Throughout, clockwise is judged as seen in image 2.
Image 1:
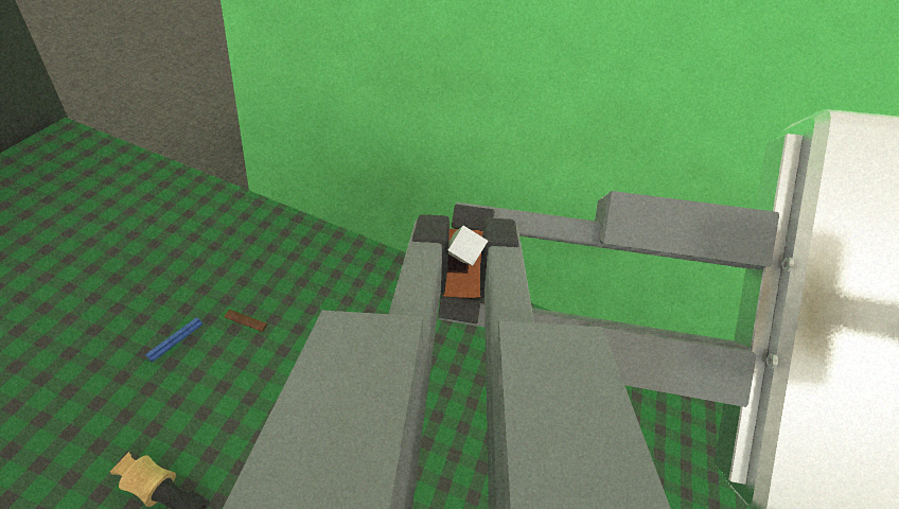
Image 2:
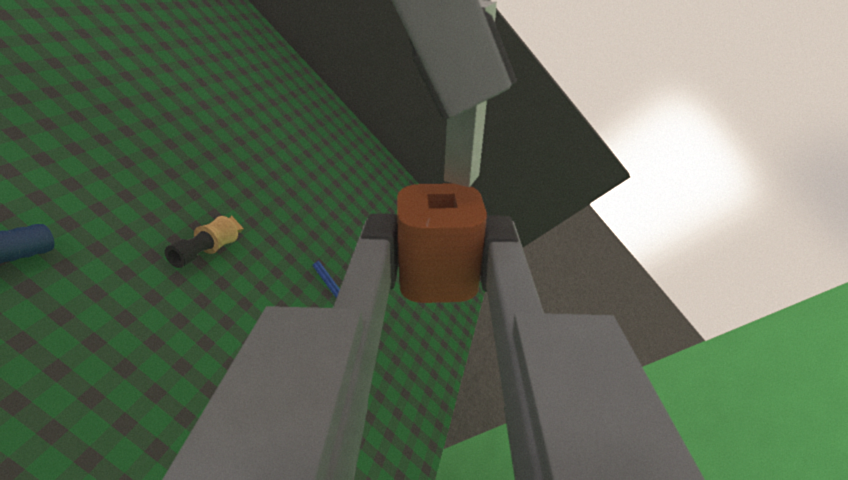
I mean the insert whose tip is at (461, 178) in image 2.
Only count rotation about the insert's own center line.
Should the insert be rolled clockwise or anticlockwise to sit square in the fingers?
anticlockwise
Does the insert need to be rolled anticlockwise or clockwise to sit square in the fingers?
anticlockwise
